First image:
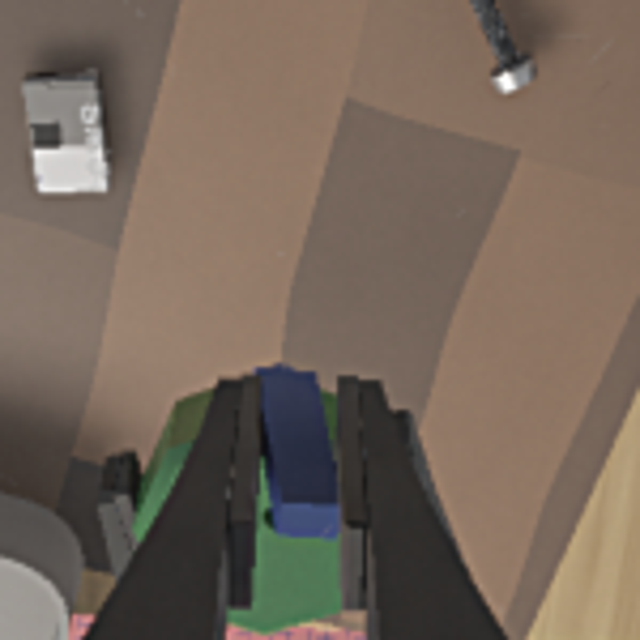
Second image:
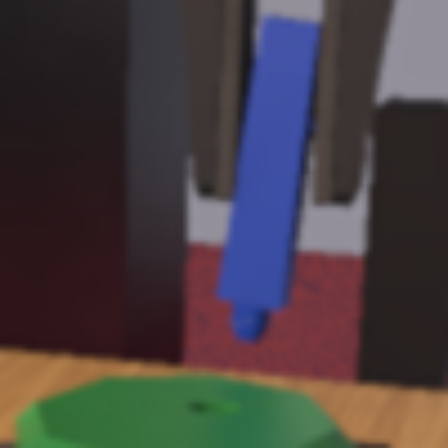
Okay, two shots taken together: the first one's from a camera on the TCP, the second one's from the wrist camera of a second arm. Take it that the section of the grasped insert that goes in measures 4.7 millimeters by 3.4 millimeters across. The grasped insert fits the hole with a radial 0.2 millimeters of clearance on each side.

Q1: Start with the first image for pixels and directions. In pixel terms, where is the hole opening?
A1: (282, 517)
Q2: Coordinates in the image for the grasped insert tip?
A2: (280, 370)
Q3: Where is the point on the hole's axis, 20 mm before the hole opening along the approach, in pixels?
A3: (279, 603)
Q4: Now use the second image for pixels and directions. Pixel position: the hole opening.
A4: (213, 407)
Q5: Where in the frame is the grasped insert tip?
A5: (247, 339)
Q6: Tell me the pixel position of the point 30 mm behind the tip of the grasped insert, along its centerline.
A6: (285, 86)
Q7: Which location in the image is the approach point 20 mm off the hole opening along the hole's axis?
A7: (220, 220)
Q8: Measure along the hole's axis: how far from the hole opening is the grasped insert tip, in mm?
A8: 1.6 mm
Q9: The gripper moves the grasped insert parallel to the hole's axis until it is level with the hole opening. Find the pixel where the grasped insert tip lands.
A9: (247, 352)
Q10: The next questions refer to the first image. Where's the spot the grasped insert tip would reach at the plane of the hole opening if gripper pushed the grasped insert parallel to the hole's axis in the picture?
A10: (280, 365)
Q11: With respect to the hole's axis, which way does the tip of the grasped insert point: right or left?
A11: left
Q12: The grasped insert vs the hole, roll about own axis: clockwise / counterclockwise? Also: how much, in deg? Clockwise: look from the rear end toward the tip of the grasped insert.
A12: Hard to tell from this view: somewhere between 32° clockwise and 3° counterclockwise. A closer look or another angle would help.
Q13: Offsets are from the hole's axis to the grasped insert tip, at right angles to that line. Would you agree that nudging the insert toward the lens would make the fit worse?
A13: Yes
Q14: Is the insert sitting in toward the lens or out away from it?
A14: in
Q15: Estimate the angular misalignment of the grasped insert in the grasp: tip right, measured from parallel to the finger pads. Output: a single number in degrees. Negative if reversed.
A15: -6
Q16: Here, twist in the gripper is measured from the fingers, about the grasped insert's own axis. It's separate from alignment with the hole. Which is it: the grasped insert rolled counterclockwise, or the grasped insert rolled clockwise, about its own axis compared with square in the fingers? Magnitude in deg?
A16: Hard to tell from this view: somewhere between 21° clockwise and 14° counterclockwise. I'd look again from closer, or from another side.
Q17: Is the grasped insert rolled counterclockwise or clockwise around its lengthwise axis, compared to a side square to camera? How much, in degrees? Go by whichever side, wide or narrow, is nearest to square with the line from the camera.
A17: Can't tell exactly from this view: probably between 29° clockwise and 6° counterclockwise. I'd look again from closer, or from another side.
